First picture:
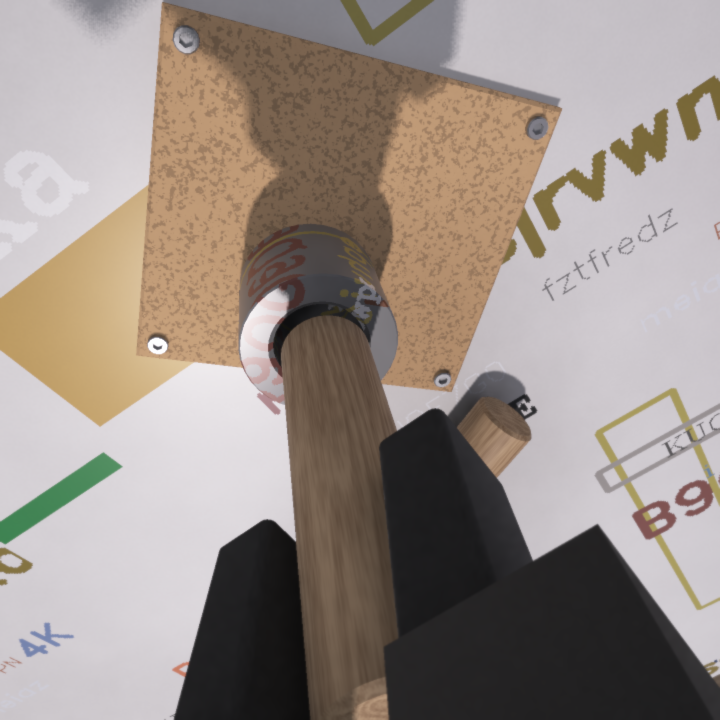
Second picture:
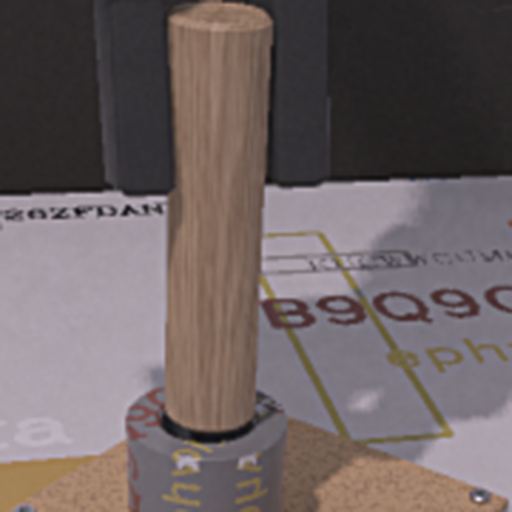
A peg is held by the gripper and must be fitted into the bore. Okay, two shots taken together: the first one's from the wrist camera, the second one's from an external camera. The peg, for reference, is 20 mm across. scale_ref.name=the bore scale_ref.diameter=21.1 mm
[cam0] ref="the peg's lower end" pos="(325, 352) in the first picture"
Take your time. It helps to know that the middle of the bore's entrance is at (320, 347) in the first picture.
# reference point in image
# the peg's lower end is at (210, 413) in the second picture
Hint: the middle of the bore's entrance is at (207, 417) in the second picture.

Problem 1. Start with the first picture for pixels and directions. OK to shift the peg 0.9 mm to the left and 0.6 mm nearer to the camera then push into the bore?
Yes. It's already straight, so go ahead.
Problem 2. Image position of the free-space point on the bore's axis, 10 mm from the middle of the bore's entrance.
(324, 372)
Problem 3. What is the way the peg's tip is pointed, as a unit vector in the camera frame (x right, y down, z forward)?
[-0.16, -0.51, 0.84]
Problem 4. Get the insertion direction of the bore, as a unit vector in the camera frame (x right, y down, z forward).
[-0.16, -0.54, 0.83]
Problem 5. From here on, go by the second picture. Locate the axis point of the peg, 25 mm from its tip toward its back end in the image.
(212, 307)
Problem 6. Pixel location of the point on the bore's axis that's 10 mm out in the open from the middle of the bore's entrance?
(207, 377)
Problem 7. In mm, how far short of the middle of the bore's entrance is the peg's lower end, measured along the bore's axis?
1.5 mm
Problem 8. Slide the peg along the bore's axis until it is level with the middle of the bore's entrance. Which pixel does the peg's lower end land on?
(210, 419)
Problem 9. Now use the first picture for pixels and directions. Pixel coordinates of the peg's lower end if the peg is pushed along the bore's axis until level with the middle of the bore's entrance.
(324, 348)
